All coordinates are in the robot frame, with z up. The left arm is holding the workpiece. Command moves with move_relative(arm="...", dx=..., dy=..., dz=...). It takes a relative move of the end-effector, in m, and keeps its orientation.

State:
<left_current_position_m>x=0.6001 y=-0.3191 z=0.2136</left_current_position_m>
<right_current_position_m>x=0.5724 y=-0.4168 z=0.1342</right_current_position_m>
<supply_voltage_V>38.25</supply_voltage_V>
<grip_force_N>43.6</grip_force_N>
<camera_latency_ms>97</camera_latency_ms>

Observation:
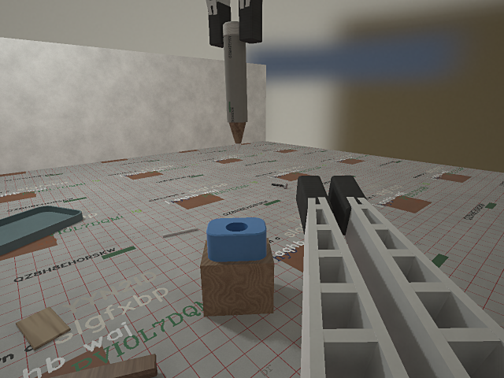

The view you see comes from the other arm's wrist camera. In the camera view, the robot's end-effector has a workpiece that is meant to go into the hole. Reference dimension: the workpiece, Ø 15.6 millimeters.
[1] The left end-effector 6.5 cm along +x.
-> move_relative(arm="left", dx=0.0650, dy=0.0000, dz=0.0000)
